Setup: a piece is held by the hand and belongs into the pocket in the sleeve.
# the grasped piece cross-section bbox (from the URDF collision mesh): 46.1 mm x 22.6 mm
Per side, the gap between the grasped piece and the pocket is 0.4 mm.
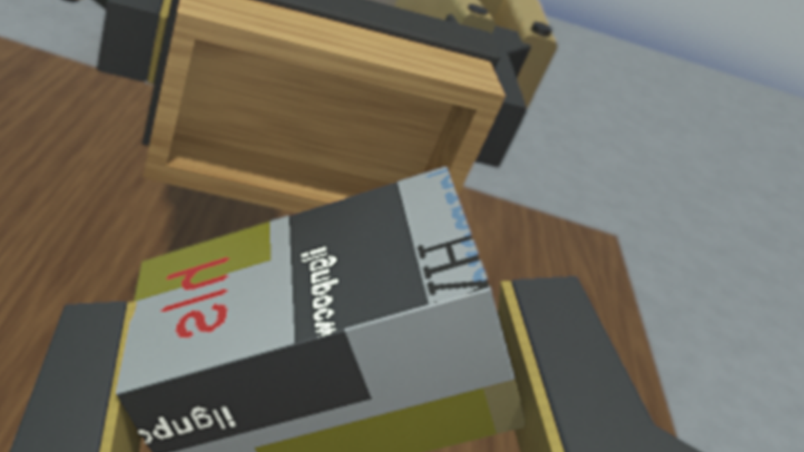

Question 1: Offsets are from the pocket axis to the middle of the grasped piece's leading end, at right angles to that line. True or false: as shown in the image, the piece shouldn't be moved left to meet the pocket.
True
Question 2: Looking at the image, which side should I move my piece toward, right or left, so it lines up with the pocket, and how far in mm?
Right, 2.4 mm
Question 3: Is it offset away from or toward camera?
Away
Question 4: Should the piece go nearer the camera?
Yes
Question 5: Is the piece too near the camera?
No
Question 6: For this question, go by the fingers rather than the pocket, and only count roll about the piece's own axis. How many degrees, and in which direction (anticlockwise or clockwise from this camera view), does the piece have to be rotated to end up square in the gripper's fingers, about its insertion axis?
15.4°, clockwise
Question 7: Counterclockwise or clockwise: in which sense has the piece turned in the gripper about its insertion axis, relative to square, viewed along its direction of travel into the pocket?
Counterclockwise
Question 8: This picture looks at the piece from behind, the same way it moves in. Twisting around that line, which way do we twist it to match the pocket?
Clockwise.
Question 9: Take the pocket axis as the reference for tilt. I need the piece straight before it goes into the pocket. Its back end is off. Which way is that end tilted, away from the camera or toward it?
Toward the camera.
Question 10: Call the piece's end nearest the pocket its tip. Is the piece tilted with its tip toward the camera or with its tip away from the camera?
It's tilted 3.2° with its tip away from the camera.
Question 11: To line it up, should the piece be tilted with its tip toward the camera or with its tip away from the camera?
Tilt it 3.2° with its tip toward the camera.
